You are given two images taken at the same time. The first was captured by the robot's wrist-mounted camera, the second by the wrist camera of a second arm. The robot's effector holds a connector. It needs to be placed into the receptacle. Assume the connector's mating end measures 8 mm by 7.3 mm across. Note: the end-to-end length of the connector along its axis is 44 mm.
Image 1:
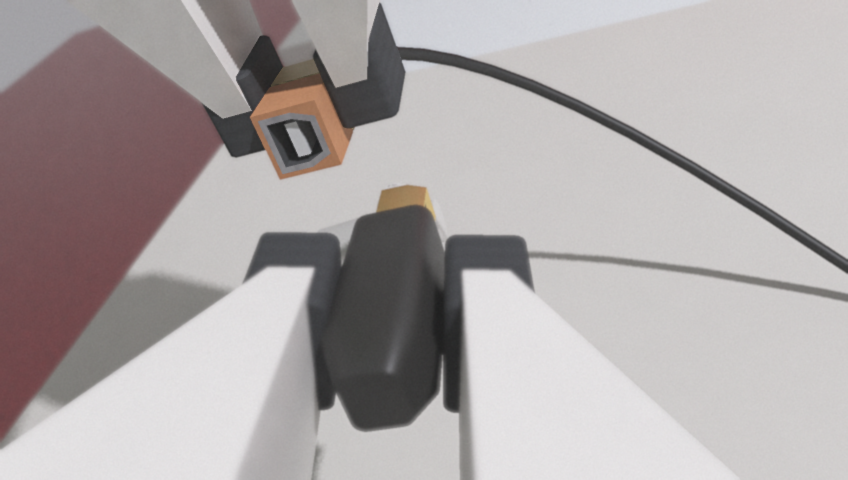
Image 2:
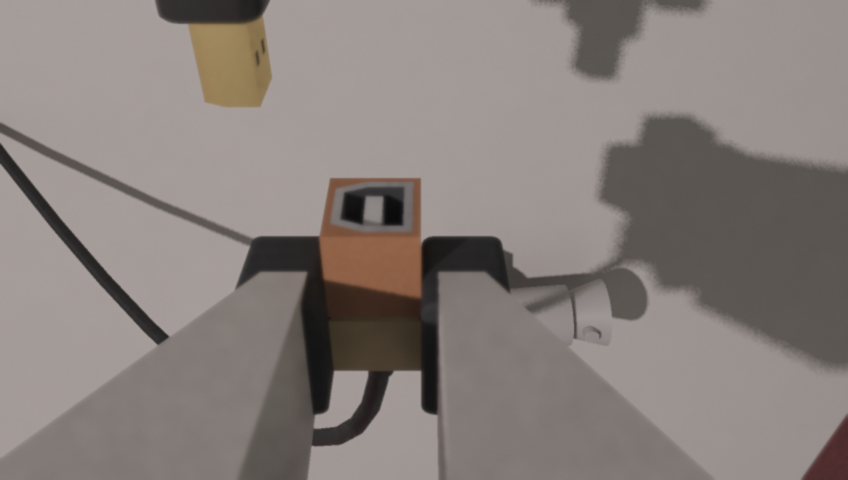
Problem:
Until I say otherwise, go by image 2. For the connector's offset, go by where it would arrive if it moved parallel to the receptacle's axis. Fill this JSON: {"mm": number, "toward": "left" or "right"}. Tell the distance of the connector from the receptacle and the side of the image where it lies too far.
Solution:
{"mm": 15, "toward": "left"}

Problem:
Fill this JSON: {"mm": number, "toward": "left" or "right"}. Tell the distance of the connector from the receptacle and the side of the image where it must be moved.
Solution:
{"mm": 15, "toward": "right"}

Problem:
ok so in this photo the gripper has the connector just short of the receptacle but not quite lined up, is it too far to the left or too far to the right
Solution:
too far to the left

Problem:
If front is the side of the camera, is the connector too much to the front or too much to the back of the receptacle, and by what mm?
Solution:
Too much to the back, 15 mm.

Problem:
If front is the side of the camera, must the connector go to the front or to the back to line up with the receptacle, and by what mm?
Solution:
To the front, 15 mm.

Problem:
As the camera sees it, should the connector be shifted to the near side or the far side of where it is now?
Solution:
the near side
